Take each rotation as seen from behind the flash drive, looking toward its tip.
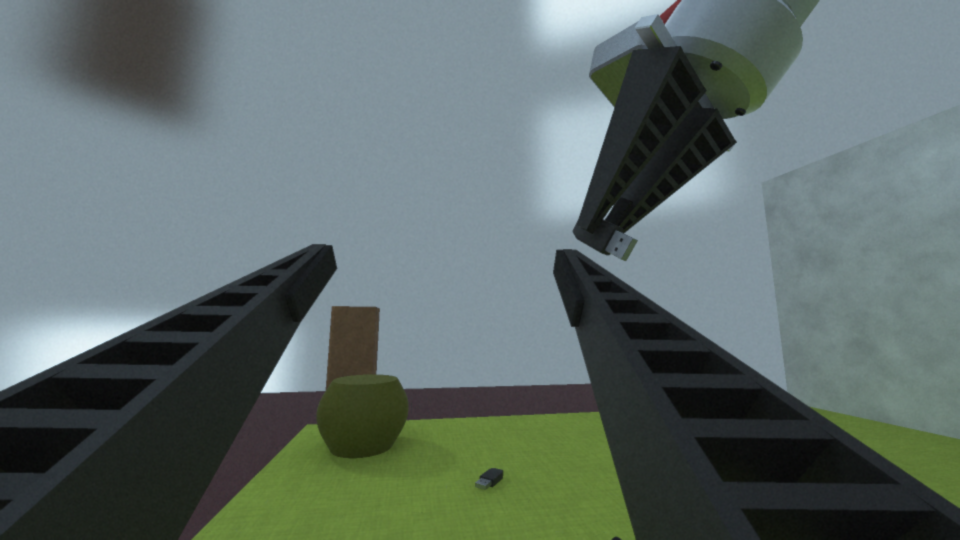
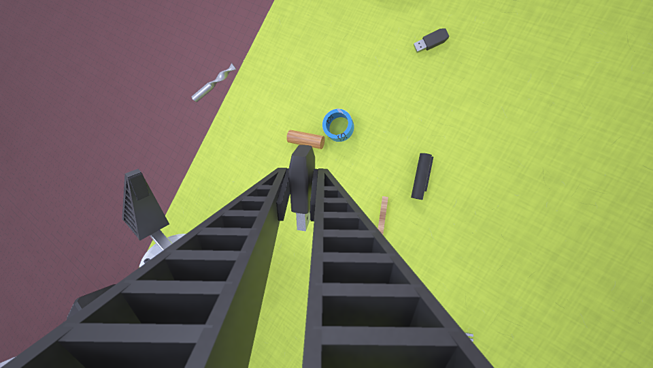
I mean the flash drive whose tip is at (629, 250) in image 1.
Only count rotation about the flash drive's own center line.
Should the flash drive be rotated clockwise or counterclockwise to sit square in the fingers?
Counterclockwise

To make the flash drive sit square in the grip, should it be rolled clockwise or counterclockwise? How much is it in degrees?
Counterclockwise, 10°
